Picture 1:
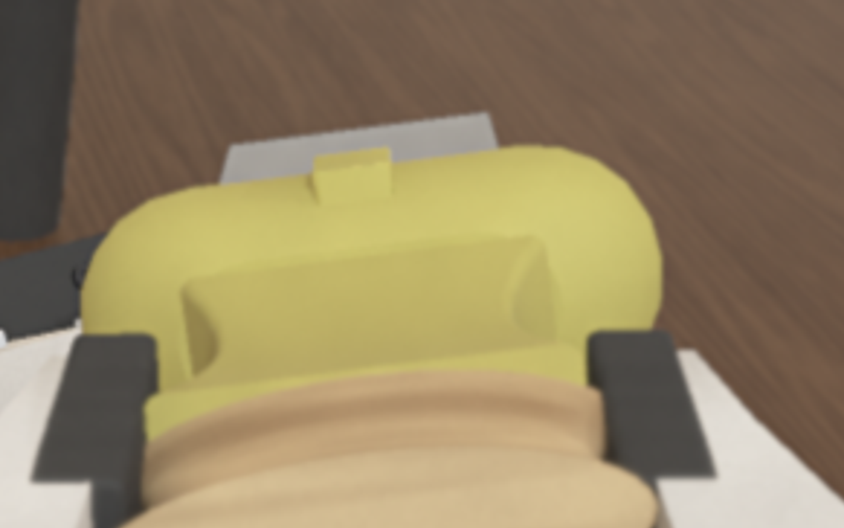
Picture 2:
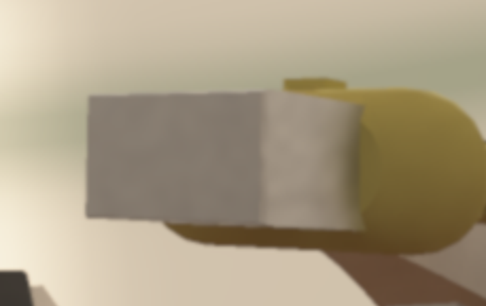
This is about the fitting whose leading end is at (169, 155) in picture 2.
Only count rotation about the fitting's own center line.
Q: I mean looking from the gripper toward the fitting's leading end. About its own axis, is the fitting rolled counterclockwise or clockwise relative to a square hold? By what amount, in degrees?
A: 7 deg counterclockwise

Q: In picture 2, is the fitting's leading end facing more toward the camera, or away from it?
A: toward

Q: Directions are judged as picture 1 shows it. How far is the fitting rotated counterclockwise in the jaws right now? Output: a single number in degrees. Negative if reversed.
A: 7
